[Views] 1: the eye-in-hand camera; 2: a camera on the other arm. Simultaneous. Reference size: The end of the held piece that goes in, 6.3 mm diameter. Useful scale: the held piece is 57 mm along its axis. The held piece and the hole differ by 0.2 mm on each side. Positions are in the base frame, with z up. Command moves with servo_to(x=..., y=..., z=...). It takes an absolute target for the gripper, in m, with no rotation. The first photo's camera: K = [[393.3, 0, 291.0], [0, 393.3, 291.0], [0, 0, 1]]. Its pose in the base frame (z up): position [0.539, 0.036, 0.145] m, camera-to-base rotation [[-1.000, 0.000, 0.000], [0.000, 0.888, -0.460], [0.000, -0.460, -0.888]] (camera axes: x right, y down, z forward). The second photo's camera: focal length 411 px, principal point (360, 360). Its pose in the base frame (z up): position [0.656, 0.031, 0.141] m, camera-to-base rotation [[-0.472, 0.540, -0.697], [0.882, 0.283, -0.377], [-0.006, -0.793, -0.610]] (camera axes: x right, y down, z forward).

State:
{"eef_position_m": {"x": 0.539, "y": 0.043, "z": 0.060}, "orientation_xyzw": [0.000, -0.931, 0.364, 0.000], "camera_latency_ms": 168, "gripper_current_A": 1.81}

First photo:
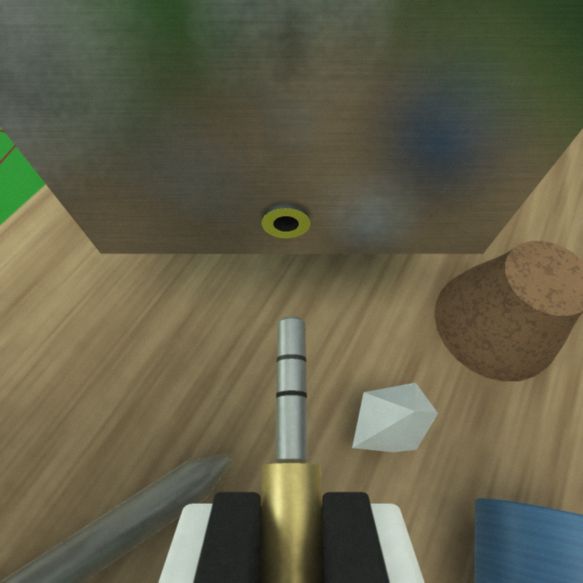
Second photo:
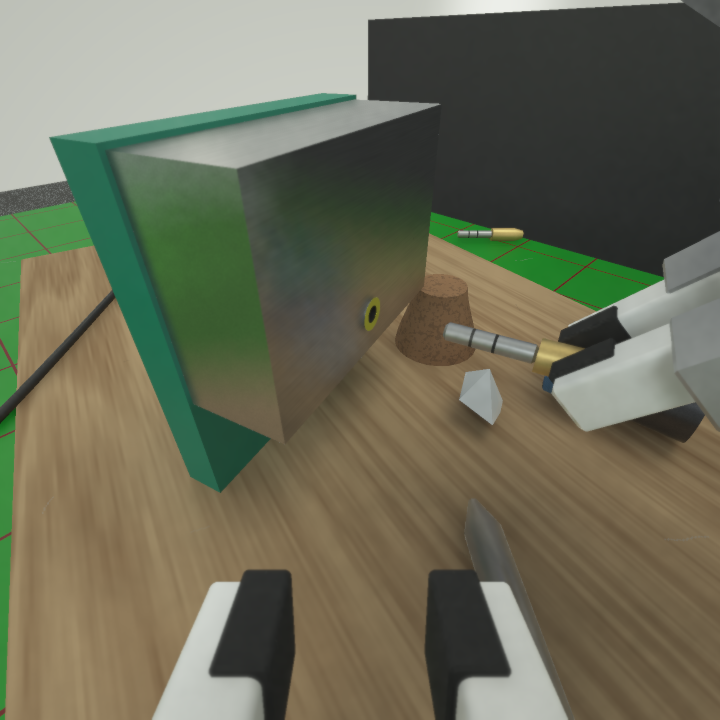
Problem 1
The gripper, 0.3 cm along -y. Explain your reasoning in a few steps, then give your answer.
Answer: Now at {"x": 0.539, "y": 0.043, "z": 0.060}
Move by {"x": 0.000, "y": -0.003, "z": 0.000}
x: 0.539 + 0.000 = 0.539
y: 0.043 - 0.003 = 0.040
z: 0.060 + 0.000 = 0.060
Answer: servo_to(x=0.539, y=0.040, z=0.060)
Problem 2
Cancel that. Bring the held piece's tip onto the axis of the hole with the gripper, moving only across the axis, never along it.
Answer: servo_to(x=0.540, y=0.043, z=0.060)
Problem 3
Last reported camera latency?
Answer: 168 ms
